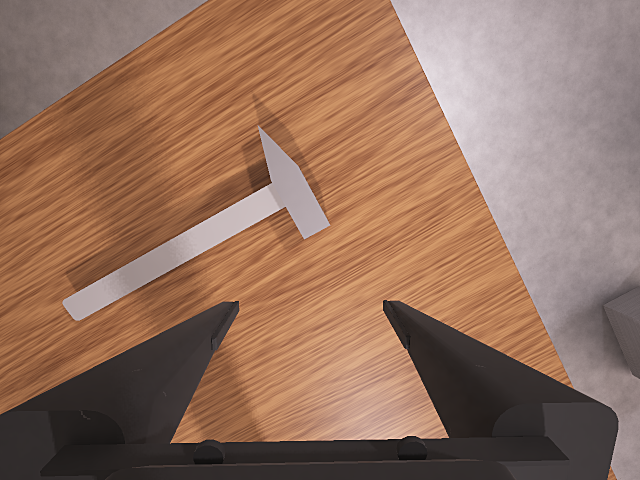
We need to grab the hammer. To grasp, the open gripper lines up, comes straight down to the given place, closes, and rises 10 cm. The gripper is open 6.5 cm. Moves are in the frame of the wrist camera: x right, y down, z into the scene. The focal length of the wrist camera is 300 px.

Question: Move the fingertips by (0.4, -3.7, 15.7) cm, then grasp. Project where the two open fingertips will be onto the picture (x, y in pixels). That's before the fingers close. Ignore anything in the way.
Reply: (286, 232) and (353, 232)

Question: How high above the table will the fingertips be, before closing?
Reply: 1.7 cm

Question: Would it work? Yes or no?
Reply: No

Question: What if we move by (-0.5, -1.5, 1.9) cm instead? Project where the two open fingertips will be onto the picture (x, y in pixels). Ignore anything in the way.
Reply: (240, 267) and (366, 267)

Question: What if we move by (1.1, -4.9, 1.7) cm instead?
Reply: (270, 201) and (397, 201)

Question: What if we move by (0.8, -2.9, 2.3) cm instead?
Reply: (267, 241) and (389, 241)

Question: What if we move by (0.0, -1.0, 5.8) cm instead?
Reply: (263, 270) and (364, 270)
